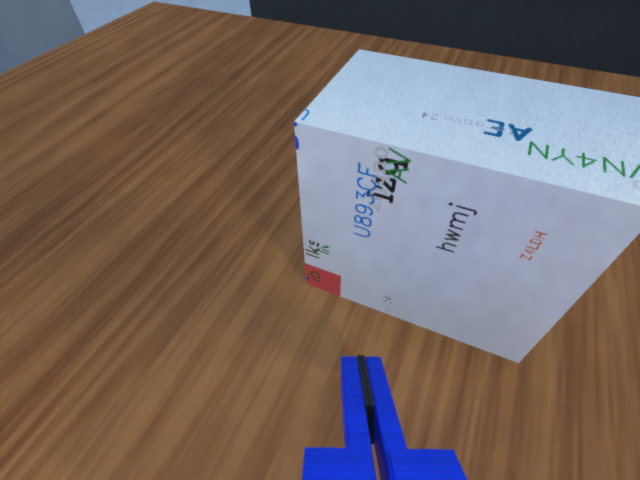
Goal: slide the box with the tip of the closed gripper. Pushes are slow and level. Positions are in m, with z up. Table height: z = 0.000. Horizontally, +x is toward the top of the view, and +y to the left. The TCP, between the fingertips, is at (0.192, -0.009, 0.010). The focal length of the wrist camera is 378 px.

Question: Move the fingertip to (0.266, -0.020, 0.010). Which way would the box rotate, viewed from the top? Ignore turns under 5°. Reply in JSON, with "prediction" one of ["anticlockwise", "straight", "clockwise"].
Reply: {"prediction": "clockwise"}

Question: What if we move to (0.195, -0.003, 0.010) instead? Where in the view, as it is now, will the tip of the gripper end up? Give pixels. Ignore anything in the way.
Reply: (346, 364)
